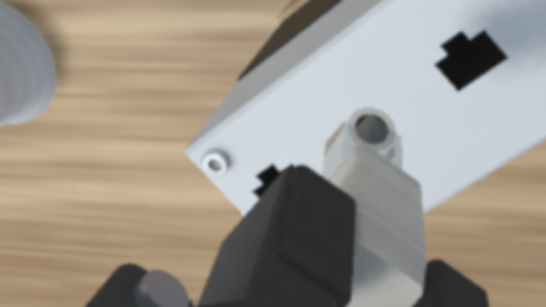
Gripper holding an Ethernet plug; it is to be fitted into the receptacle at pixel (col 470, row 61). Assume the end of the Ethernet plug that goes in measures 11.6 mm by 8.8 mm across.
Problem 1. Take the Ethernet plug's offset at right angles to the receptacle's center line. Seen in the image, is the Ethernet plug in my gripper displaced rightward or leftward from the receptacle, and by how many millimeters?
Leftward, 11 mm

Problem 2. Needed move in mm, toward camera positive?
8 mm

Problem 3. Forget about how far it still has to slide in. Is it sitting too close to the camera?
No

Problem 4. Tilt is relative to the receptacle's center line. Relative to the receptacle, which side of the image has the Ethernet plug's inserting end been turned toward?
Left

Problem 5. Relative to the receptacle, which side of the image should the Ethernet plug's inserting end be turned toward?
Right

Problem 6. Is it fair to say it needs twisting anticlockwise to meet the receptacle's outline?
No

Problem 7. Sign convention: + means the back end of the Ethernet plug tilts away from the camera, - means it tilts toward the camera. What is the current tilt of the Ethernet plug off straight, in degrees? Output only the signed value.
-8

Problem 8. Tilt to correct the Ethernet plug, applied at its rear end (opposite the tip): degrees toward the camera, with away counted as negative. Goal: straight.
-8°

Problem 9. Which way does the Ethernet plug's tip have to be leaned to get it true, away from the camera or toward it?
Toward
